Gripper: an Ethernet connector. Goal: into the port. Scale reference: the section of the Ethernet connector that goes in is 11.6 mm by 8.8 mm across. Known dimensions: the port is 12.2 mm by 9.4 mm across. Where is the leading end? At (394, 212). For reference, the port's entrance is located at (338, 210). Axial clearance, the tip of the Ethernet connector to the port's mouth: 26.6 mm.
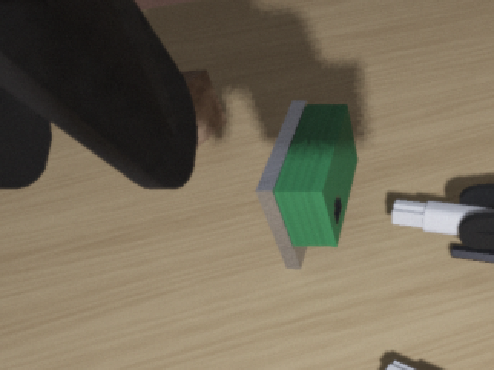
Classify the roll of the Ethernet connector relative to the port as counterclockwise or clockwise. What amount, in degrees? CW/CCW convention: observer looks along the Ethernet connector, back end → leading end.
Unclear from this view: somewhere between 36° clockwise and 6° clockwise. A closer look or another angle would help.
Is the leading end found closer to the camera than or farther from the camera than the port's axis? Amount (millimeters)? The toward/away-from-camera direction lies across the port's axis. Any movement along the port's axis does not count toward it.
Unclear from this view: probably between 2 mm closer and 11 mm farther. A closer look or another angle would help.
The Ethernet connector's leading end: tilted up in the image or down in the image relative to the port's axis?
up
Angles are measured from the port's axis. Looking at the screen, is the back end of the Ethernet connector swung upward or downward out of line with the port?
downward
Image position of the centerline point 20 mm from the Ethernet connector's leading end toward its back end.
(435, 217)
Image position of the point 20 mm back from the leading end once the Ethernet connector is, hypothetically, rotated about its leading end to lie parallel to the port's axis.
(436, 212)
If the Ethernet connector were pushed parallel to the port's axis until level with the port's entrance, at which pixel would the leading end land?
(340, 211)
